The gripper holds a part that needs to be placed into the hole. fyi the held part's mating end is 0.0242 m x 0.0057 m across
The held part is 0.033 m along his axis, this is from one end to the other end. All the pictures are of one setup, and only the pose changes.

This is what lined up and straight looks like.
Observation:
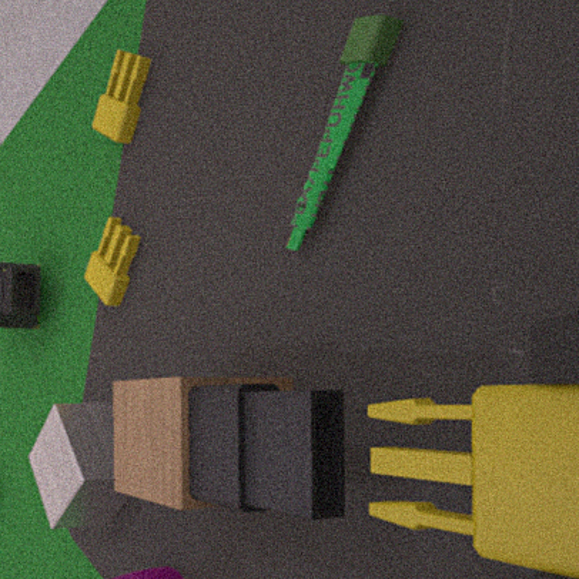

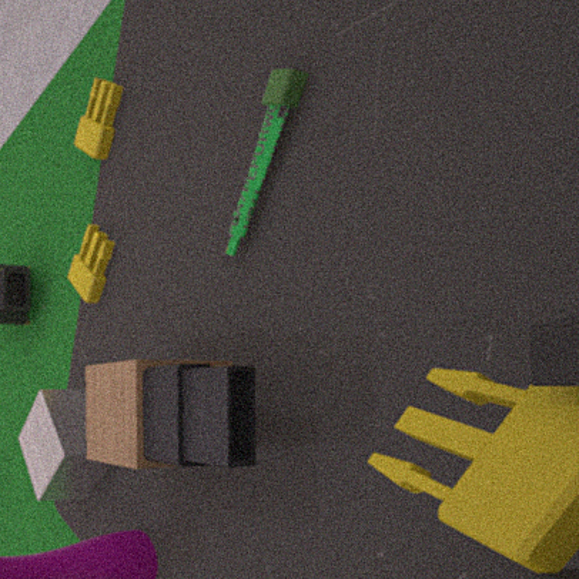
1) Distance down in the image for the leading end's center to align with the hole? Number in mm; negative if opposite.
0.0
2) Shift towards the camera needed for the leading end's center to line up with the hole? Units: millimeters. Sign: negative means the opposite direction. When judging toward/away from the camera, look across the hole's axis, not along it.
-0.6
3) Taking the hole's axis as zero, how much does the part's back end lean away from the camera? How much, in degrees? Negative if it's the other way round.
-13
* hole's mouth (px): [241, 416]
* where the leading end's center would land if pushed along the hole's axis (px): [240, 416]
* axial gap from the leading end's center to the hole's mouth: 45.0 mm
